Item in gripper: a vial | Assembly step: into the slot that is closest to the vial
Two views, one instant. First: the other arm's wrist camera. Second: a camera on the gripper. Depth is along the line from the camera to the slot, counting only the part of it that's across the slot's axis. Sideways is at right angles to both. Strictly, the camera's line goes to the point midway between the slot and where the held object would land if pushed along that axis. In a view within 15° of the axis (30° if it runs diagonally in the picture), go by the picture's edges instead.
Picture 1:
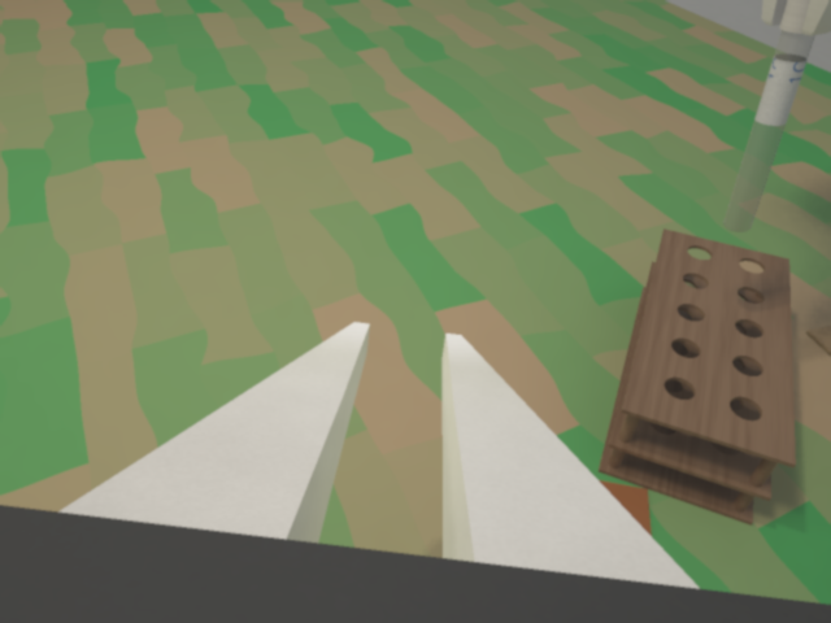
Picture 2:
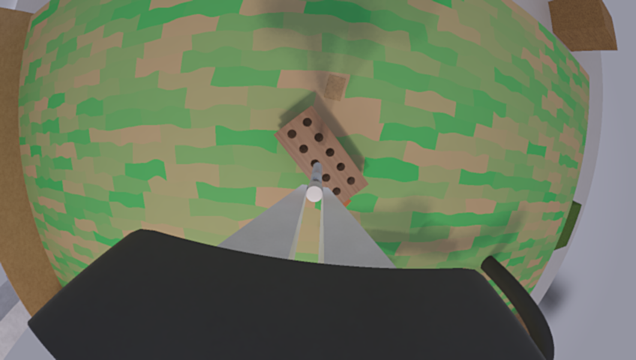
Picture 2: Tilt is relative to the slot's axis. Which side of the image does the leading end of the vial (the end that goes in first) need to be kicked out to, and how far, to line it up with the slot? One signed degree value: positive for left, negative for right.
6°
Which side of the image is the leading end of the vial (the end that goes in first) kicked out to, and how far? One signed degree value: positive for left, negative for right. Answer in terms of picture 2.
-6°
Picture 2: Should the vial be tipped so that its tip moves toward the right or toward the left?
Its tip should move toward the left.
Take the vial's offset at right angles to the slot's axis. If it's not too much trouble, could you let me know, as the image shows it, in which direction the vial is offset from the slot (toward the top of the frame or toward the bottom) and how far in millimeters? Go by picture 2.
Toward the top of the frame, 6.3 mm
